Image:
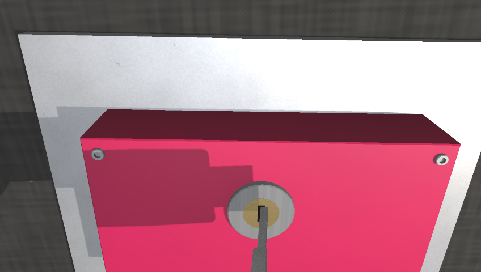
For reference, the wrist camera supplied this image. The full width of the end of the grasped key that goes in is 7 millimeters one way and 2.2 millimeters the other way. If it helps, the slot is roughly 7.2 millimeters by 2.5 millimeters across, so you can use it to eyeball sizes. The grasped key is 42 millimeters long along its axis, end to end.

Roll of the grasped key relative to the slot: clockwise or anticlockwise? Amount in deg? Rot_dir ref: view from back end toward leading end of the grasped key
anticlockwise, 3°
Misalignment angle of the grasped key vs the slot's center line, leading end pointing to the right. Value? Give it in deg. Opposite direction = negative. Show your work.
Leading end at (264,210)
20 mm back along its center line: (261,254)
If it were straight, that would be at (269,254)
The difference has a component of 7.6 px to the left
At about 3.61 px/mm, that's 7.6 / 3.61 = 2.1 mm
Its back end leans asin(2.1 / 20) = 6° that way, so its leading end points to the right
Answer: +6
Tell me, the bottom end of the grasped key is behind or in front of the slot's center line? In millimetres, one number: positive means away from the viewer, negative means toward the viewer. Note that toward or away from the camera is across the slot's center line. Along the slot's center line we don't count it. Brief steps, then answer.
Leading end at (264,210), slot at (261,213)
Gap along the axis ≈ 6.9 mm
Pushed straight in, it lands at (263,198)
Its miss has a component of 15.3 px toward the viewer
Scale that way ≈ 2.33 px/mm
Offset = 15.3 / 2.33 = 6.6 mm
Answer: -6.6
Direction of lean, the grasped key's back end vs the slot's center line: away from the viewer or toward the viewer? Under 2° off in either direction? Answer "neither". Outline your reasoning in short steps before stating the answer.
If it were straight, the grasped key would be seen about 37° from end-on
It's seen about 37° from end-on
Its back end leans 37 - 37 = 0°
Answer: neither
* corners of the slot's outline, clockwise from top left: (258,205), (265,205), (264,221), (257,221)
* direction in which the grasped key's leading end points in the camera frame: [0.10, -0.42, 0.90]
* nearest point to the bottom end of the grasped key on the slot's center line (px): (262,226)
